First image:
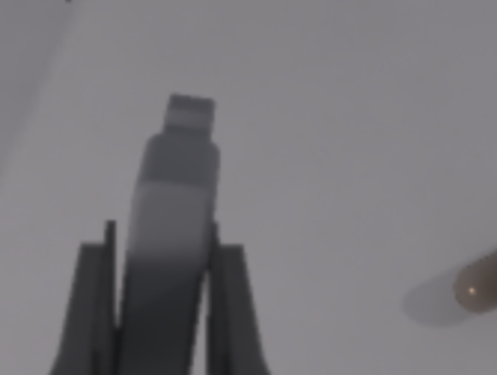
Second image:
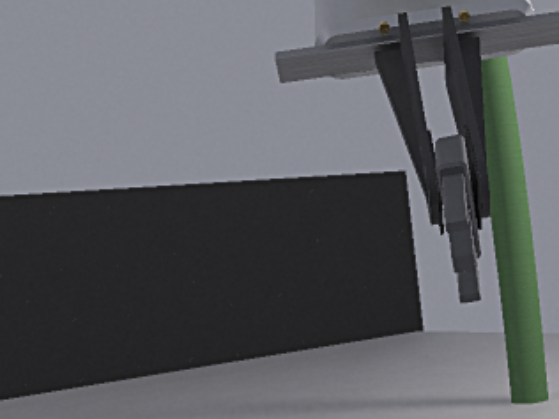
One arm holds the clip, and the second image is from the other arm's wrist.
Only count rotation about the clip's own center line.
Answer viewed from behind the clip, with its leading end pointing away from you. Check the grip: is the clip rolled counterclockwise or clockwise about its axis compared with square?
clockwise

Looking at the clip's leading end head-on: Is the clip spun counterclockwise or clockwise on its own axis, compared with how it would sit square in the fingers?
counterclockwise
